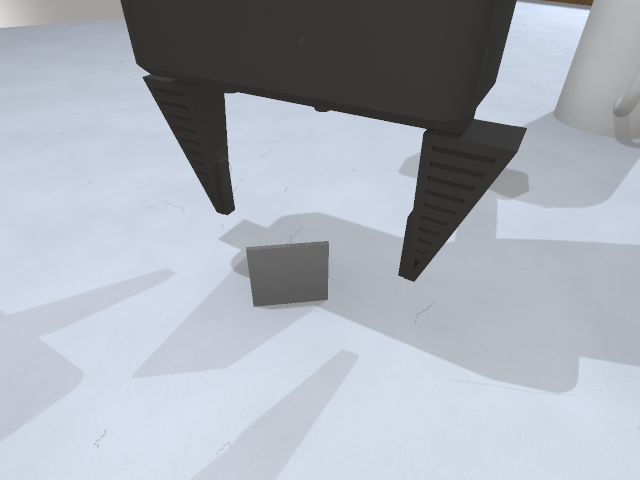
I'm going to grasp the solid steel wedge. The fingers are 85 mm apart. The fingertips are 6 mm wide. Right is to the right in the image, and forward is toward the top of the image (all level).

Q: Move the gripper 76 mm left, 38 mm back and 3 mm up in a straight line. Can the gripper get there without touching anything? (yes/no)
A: yes
